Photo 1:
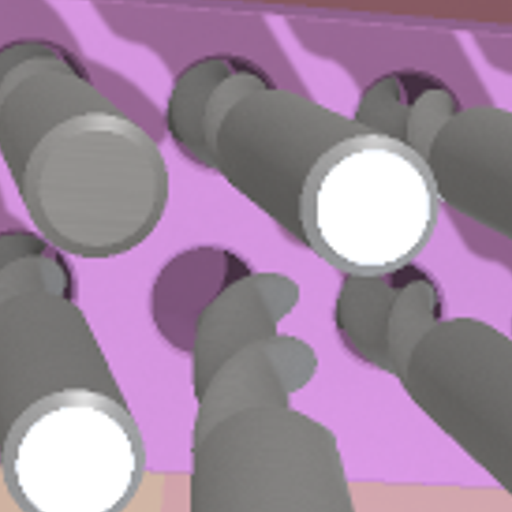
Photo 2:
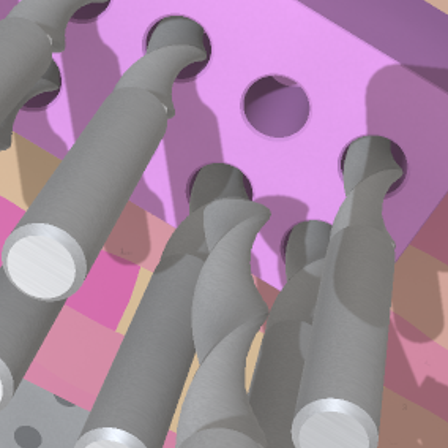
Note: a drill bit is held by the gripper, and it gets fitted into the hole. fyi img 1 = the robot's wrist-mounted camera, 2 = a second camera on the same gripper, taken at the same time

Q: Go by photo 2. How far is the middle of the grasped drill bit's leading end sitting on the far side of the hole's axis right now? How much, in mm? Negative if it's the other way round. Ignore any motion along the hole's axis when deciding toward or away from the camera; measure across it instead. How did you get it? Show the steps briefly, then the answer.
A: Photo 2: leading end at (237, 212), hole at (276, 108)
Photo 1: leading end at (247, 309), hole at (206, 302)
Let g be the gap along the axis, d the offset away from photo 2's camera, and s the offset to the right in photo 2
s ≈ -0.2 mm
In photo 2 it looks 19.2 mm out along the axis: 0.41 g + 0.91 d = 19.2
In photo 1 it looks 3.4 mm out along the axis: 0.22 g - 0.84 d - 0.5 s = 3.4
Solving: g = 35.1 mm, d = 5.3 mm
So: 5.3

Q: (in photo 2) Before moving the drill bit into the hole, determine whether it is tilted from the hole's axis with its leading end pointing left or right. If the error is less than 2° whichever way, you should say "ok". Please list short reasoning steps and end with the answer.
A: Leading end at (237, 212)
50 mm back along its center line: (224, 397)
If it were straight, that would be at (175, 385)
The difference has a component of 50.2 px right
At about 7.45 px/mm, that's 50.2 / 7.45 = 6.7 mm
Its back end leans asin(6.7 / 50) = 8° that way, so its leading end points left
So: Left
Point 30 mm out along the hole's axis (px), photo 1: (244, 350)
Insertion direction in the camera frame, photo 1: [-0.17, -0.13, 0.98]
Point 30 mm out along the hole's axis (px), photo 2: (252, 174)
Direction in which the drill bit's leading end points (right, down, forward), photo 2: [0.02, -0.35, 0.93]
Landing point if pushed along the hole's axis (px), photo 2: (266, 130)
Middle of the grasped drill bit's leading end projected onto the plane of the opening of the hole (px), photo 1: (202, 258)

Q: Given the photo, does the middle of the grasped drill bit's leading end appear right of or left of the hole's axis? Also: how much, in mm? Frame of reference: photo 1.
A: Left, 0.5 mm

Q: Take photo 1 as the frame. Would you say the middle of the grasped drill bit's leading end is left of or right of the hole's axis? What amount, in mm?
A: Left, 0.5 mm
